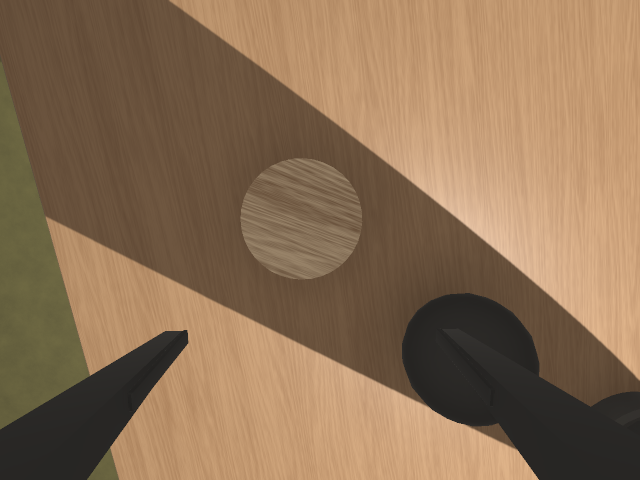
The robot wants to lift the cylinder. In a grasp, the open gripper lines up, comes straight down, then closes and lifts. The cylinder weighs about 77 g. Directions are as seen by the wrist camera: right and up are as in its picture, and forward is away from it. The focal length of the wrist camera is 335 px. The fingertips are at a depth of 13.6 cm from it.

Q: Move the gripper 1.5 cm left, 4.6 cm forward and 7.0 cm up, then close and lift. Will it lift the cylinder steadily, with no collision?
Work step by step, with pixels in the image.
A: Open fingertips: (193, 182) and (378, 182)
Their height above the table: 3.5 cm
Way in: clear.
The fingers overlap it by 0.3 cm from their tips.
They meet a corner or a slope.
That's too steep for friction to hold.
Answer: No

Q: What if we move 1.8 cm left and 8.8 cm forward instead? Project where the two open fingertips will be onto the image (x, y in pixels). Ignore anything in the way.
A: (213, 298) and (363, 297)

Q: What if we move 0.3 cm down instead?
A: (188, 343) and (435, 341)
